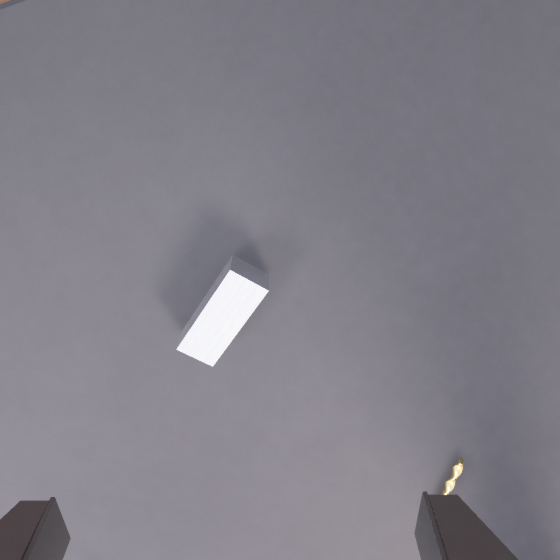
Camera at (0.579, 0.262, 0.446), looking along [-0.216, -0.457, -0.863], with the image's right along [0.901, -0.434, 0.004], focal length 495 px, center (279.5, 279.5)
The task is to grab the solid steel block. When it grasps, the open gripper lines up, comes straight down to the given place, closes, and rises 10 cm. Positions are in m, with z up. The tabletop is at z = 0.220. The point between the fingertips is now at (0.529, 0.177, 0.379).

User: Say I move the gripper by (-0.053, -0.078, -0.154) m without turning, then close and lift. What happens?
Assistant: The fingers miss it, and close on air.

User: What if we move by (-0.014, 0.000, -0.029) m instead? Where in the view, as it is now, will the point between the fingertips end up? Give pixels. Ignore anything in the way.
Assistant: (202, 430)

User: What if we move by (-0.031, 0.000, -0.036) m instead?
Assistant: (154, 432)
